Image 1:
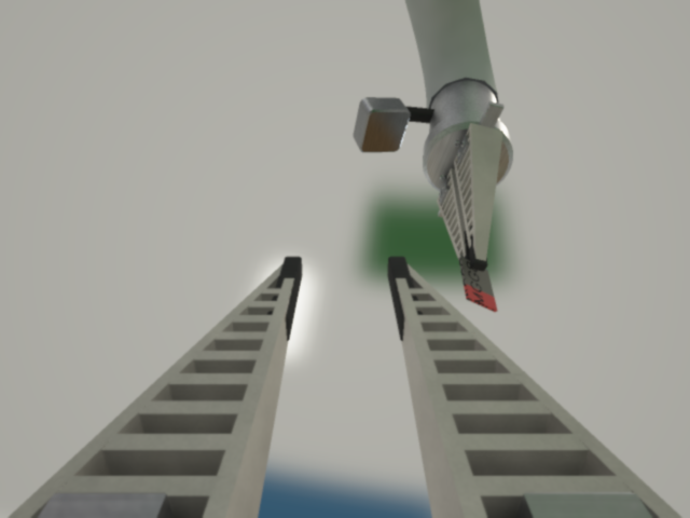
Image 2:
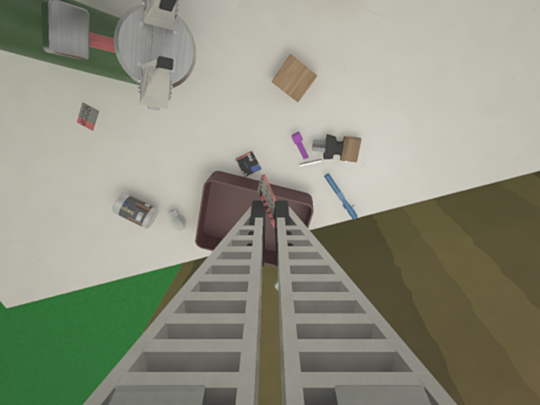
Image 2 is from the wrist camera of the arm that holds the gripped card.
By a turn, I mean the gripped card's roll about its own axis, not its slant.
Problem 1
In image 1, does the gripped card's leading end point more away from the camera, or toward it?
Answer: toward
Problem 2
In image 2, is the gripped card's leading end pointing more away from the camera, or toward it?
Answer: away
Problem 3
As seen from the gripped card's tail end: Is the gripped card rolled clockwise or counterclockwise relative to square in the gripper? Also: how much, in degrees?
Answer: 22° counterclockwise
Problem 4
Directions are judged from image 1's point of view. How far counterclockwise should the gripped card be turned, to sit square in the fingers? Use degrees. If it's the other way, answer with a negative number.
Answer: 22
